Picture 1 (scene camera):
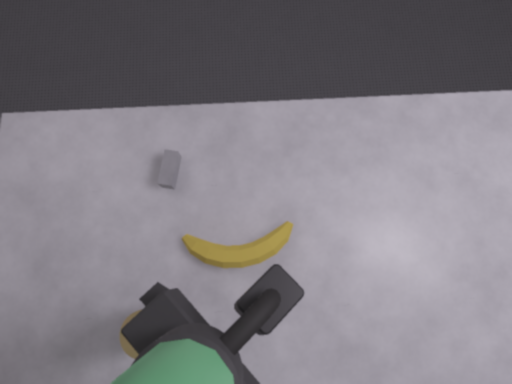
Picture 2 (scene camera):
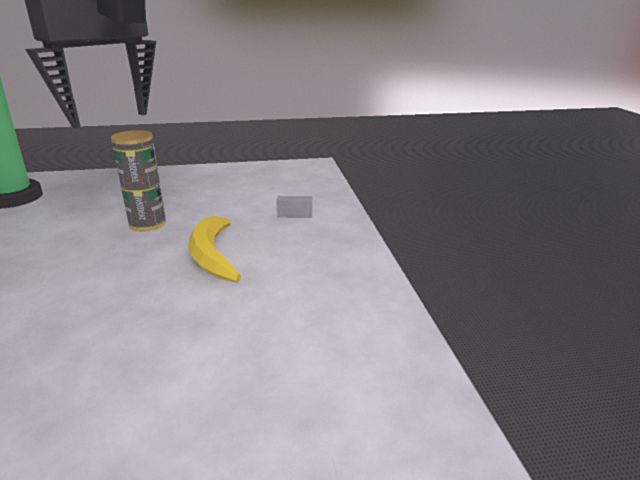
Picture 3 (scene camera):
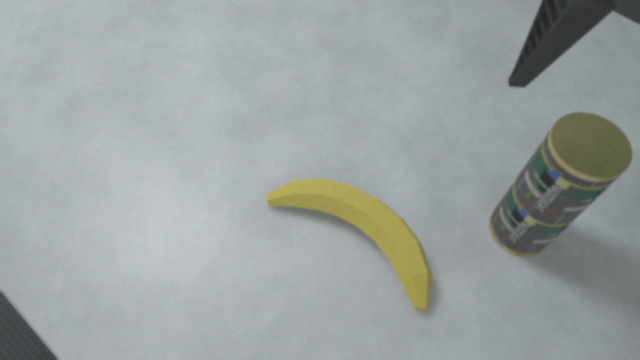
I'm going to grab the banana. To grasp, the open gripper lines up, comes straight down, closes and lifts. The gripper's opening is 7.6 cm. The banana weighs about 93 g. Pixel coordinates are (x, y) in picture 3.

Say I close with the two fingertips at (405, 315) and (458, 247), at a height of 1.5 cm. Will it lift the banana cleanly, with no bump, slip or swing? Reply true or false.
false
